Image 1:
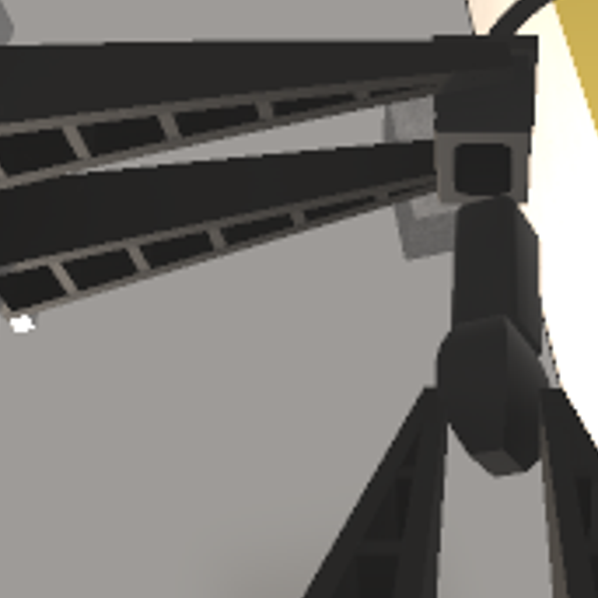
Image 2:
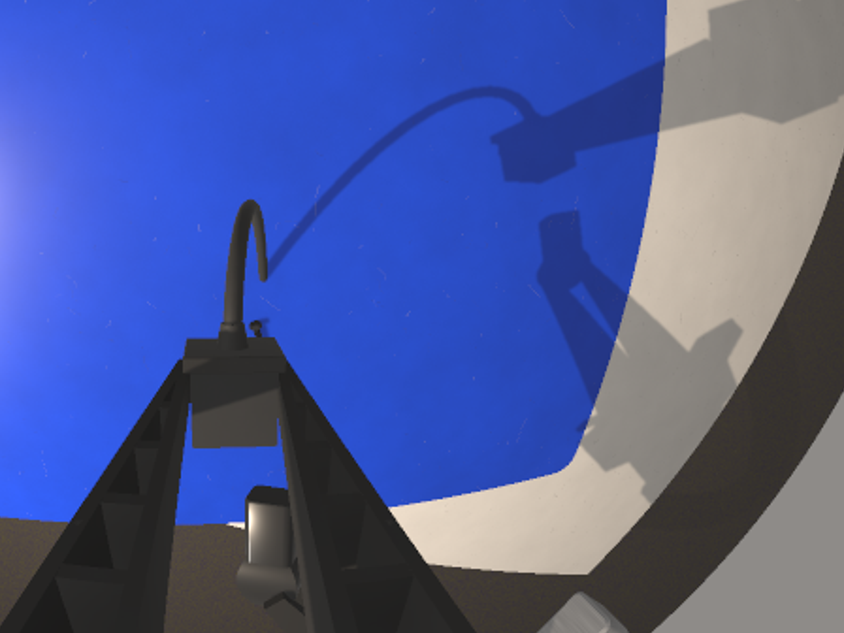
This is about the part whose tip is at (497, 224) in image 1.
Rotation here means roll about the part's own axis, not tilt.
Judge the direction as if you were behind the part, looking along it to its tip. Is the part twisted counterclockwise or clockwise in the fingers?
counterclockwise
